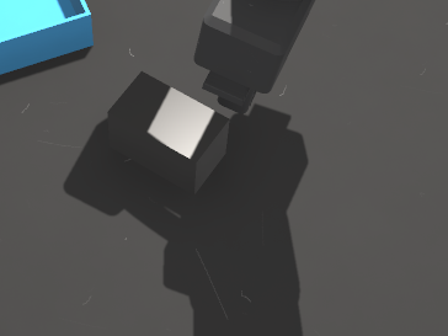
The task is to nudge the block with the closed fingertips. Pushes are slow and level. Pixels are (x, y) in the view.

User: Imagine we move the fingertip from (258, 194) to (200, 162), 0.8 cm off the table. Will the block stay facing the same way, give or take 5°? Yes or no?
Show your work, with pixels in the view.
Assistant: In the view, it goes mostly left.
The center of mass is at (167, 133). Projected to the push's height, it's at (167, 143).
The push's line passes through the center of mass.
Pushing left, through the center of mass, slides it with almost no turn.
Answer: Yes
